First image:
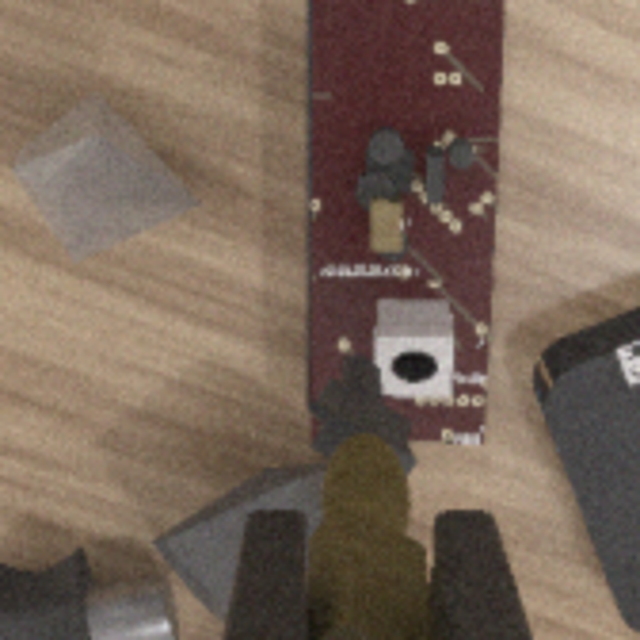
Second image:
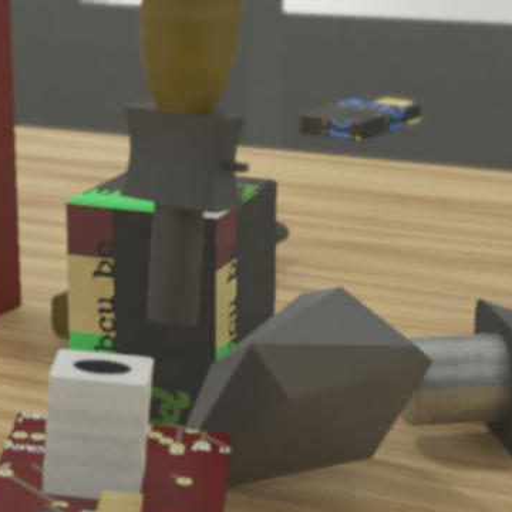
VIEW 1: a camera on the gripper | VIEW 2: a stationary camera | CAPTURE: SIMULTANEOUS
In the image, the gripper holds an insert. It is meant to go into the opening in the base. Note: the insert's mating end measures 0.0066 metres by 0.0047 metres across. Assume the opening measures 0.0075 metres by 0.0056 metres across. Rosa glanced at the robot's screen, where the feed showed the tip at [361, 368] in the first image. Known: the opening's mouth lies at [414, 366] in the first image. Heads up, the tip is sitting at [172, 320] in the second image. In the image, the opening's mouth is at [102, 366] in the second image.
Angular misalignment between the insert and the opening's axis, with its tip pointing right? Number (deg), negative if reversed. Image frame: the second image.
+1
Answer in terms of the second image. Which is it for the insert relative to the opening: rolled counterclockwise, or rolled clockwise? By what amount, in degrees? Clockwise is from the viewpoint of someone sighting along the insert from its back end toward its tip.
30° clockwise
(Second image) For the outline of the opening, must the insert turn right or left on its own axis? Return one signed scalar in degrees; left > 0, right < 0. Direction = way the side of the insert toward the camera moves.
-30
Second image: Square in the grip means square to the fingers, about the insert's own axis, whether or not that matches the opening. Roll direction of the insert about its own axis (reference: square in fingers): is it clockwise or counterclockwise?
Clockwise
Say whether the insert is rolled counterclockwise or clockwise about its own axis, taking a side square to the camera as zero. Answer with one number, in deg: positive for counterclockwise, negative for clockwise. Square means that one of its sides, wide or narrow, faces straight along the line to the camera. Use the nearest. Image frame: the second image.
-33
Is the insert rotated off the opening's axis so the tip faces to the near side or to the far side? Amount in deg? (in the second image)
3° to the near side
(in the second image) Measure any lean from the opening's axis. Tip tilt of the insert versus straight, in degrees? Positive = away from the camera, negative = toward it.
-3°
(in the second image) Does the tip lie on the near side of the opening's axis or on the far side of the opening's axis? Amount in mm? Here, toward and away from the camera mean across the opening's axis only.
3.5 mm to the near side
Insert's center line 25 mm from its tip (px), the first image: [364, 451]
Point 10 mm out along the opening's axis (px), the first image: [415, 393]
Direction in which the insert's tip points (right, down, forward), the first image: [0.01, -0.55, 0.84]
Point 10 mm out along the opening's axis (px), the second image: [107, 290]
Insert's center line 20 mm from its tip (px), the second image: [182, 156]
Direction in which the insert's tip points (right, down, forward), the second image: [-0.04, 0.95, 0.30]
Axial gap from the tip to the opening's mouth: 7.9 mm
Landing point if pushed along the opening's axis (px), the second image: [166, 381]
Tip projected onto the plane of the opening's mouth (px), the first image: [361, 348]
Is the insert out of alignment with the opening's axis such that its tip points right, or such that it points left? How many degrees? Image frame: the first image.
1° left
